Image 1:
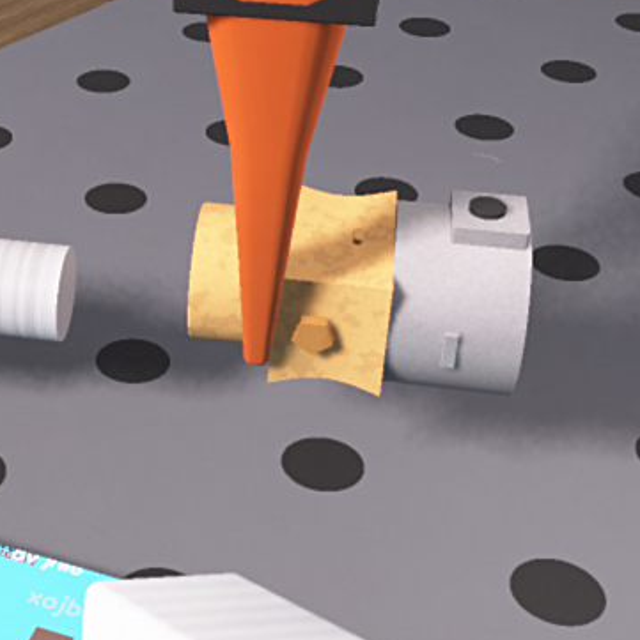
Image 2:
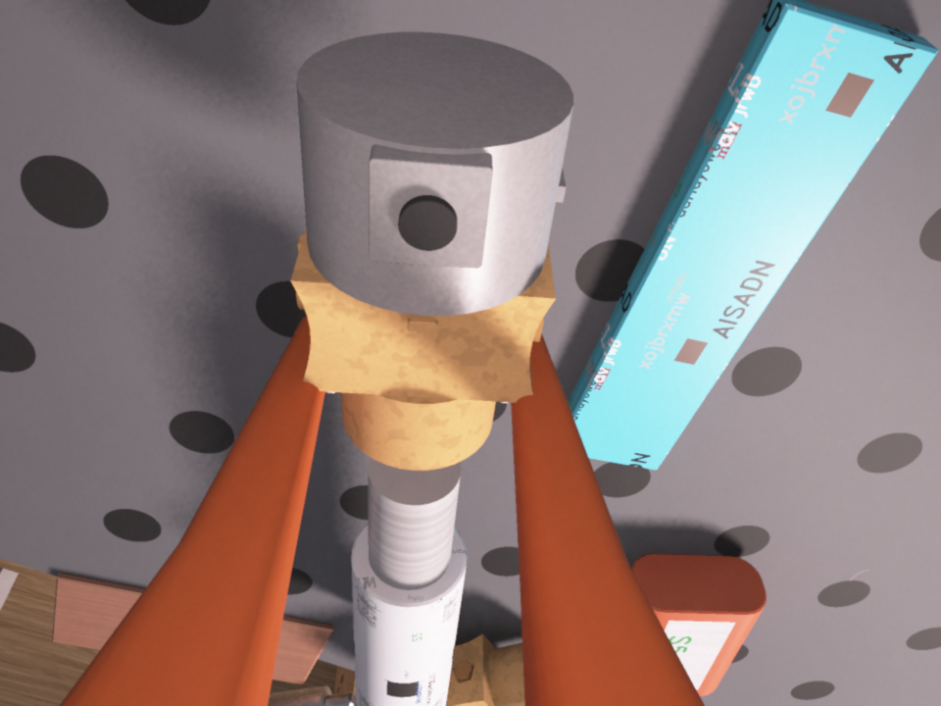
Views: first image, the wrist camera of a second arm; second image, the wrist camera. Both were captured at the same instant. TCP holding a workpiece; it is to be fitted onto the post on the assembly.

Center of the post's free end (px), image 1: (66, 293)
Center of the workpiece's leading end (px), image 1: (197, 269)
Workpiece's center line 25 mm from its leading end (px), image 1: (333, 284)
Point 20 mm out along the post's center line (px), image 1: (169, 305)
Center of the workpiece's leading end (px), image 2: (418, 412)
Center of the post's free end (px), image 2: (414, 467)
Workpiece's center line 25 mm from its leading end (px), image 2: (424, 295)
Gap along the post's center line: 25.1 mm
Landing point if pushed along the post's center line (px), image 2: (412, 503)
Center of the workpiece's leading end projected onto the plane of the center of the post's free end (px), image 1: (65, 255)

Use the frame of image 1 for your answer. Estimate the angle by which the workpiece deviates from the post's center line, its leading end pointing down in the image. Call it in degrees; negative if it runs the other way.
0.0

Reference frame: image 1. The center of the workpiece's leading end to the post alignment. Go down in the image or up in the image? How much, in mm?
7.2 mm down

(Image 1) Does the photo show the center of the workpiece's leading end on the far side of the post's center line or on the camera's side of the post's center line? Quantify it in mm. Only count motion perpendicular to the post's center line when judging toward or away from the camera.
5.0 mm to the camera's side

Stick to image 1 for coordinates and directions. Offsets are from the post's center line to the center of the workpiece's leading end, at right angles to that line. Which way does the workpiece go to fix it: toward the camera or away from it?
Away from the camera, 5.0 mm.

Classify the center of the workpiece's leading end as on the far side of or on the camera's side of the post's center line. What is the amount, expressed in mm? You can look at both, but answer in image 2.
8.8 mm to the camera's side
